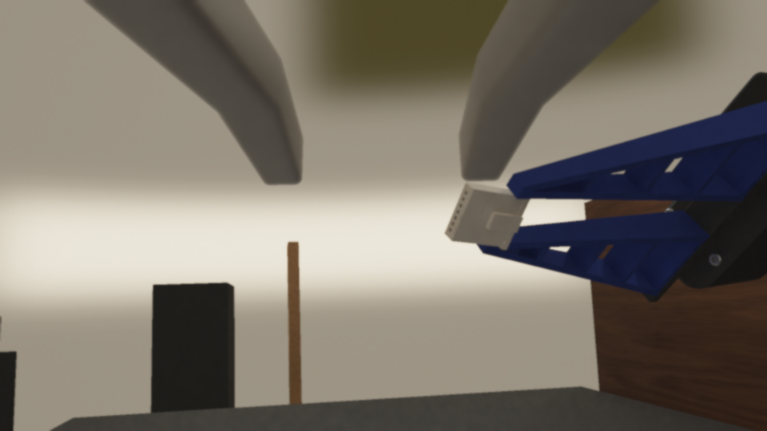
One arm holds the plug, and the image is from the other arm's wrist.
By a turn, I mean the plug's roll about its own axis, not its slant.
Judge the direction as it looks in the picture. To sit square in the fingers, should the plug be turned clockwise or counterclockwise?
clockwise
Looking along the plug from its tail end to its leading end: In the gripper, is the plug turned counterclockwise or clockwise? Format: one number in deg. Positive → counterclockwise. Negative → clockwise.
-14
